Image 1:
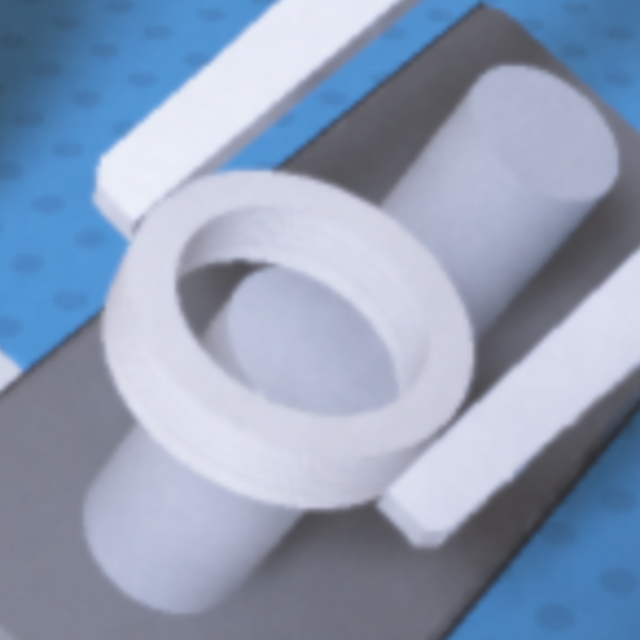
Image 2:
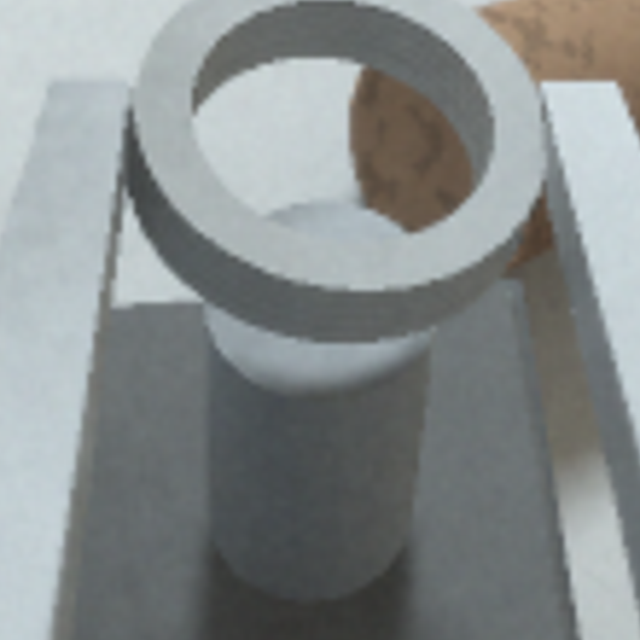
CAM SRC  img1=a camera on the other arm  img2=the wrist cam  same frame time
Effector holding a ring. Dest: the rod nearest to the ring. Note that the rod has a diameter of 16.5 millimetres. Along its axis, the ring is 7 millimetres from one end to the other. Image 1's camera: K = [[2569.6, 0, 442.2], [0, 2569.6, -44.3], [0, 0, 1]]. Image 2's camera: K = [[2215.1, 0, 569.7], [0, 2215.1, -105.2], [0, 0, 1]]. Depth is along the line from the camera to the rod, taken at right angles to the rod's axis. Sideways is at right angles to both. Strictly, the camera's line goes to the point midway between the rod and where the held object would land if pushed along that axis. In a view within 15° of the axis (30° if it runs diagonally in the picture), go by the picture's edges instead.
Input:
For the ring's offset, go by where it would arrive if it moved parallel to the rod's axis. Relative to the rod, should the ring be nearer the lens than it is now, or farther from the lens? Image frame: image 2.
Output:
Nearer
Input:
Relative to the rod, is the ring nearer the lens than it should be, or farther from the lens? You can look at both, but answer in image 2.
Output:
Farther
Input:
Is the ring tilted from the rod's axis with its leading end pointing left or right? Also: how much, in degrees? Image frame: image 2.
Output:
7° left
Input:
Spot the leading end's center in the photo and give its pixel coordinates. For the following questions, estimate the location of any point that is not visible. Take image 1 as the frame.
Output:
[275, 360]
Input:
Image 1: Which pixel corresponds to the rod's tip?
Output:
[316, 345]
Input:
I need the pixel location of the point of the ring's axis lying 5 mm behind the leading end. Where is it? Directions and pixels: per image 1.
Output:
[296, 321]
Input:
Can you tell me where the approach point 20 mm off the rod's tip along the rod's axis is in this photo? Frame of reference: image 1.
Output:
[428, 206]
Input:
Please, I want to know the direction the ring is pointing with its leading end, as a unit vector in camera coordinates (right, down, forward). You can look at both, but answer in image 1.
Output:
[-0.37, 0.72, 0.59]
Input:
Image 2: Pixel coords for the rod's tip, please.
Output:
[322, 297]
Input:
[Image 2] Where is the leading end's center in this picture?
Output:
[329, 173]
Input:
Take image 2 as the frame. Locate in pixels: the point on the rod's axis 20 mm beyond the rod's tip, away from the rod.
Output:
[332, 128]
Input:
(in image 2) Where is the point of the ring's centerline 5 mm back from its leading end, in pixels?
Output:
[341, 130]
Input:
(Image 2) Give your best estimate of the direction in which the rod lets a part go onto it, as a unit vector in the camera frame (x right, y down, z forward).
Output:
[-0.11, 0.68, 0.73]
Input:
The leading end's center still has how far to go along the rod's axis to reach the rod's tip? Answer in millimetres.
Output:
4 mm
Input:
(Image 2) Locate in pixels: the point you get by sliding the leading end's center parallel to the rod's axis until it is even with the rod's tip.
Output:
[328, 202]
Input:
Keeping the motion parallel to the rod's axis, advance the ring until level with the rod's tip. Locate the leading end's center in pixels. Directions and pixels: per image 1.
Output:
[255, 385]
